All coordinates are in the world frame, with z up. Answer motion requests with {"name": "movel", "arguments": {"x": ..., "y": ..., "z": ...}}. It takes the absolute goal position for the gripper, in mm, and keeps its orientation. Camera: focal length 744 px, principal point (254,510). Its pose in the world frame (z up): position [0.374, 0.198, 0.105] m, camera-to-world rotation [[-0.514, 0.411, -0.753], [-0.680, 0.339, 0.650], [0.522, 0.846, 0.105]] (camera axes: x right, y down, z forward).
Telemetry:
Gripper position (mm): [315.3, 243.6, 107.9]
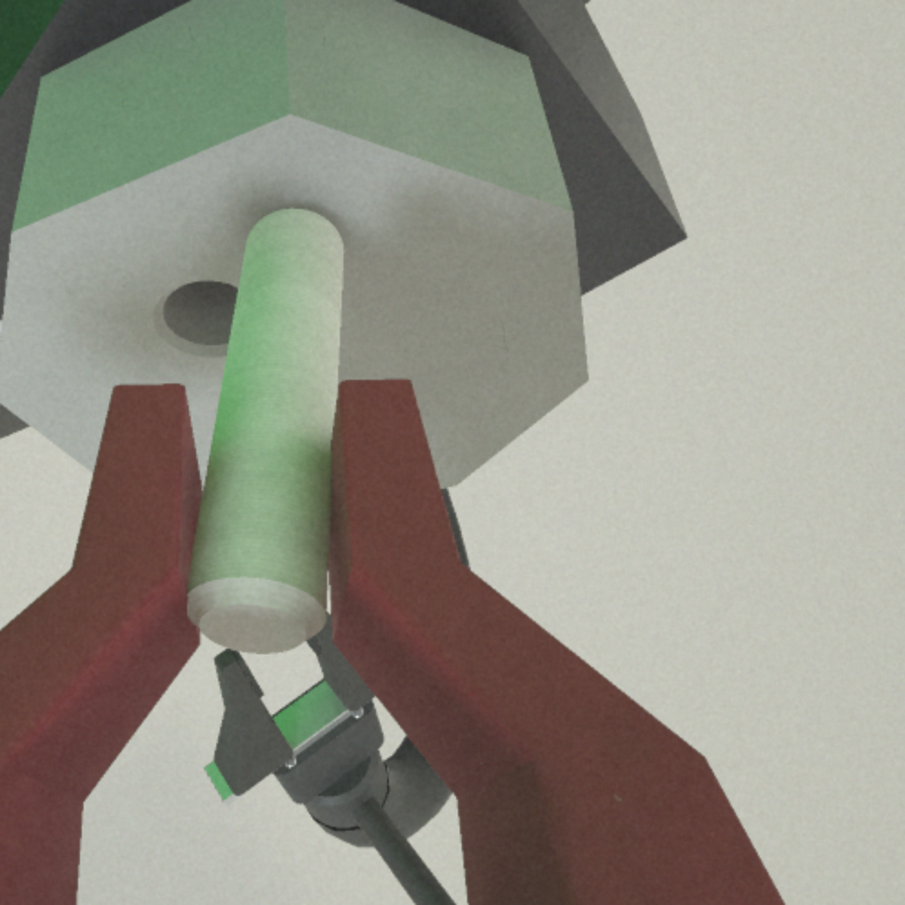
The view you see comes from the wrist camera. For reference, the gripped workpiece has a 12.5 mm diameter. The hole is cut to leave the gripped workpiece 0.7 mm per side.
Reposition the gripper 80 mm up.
{"name": "movel", "arguments": {"x": 315.3, "y": 243.6, "z": 187.9}}
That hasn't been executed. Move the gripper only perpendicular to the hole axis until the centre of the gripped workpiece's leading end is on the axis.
{"name": "movel", "arguments": {"x": 314.0, "y": 262.9, "z": 109.2}}
